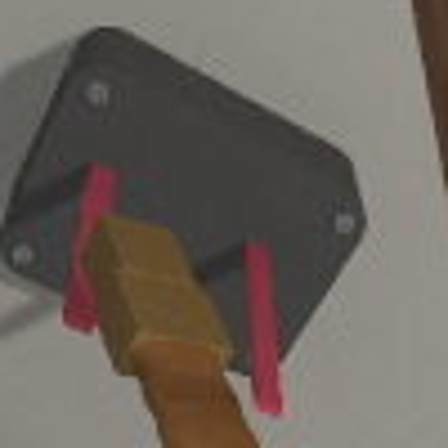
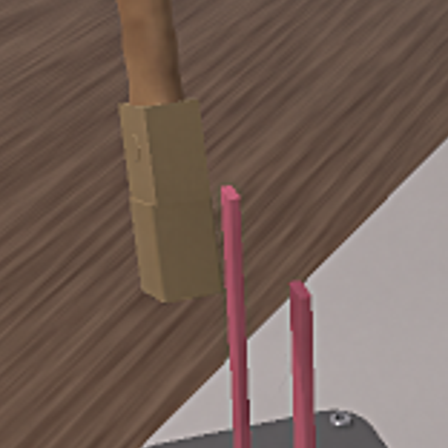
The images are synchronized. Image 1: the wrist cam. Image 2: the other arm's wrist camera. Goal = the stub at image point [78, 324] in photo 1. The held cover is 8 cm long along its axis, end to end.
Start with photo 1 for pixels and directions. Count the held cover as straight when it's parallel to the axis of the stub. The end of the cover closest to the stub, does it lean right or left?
It leans left.
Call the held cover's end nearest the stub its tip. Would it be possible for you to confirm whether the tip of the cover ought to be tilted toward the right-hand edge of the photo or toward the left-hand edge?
It ought to be tilted toward the right-hand edge.
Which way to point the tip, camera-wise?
Away from the camera.
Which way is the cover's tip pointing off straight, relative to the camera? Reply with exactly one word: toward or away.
toward
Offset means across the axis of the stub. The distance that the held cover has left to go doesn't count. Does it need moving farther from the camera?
Yes.
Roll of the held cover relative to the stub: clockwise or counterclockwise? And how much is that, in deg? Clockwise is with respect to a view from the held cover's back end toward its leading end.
2° counterclockwise
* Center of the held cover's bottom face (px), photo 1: (125, 244)
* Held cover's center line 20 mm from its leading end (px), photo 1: (161, 329)
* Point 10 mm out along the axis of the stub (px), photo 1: (73, 358)
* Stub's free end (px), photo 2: (300, 289)
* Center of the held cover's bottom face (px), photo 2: (182, 292)
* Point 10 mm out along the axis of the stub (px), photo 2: (298, 227)
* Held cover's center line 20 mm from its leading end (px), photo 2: (163, 151)
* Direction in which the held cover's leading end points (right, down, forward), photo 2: [0.13, 0.99, 0.08]
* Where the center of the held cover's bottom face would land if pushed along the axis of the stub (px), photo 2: (183, 310)
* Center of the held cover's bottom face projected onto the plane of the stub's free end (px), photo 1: (126, 235)
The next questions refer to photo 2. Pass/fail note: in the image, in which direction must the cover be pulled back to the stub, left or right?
Right
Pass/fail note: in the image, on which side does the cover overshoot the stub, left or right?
Left
